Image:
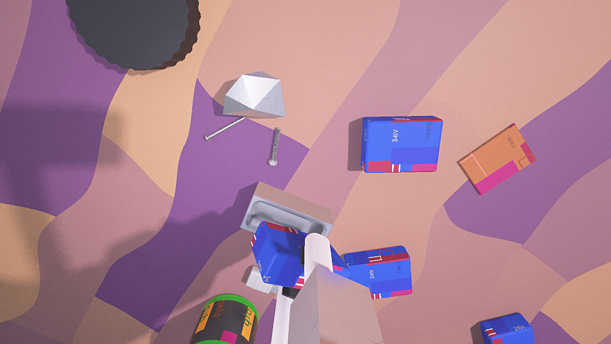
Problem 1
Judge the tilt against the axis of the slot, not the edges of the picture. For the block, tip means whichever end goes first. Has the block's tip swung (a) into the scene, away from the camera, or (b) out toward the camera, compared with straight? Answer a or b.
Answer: a
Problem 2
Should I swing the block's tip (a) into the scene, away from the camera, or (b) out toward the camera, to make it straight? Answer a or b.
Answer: b
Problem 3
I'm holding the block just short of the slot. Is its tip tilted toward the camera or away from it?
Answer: Away from the camera.
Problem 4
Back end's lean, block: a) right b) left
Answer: a
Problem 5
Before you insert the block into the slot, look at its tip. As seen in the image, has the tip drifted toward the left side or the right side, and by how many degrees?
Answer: The left side, 20 degrees
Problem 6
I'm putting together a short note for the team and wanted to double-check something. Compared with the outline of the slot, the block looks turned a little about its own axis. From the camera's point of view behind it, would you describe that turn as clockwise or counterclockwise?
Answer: Clockwise
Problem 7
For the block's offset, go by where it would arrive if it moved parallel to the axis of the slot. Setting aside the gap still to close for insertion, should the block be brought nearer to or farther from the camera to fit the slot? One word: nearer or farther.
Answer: farther
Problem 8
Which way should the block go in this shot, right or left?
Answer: It should go left.
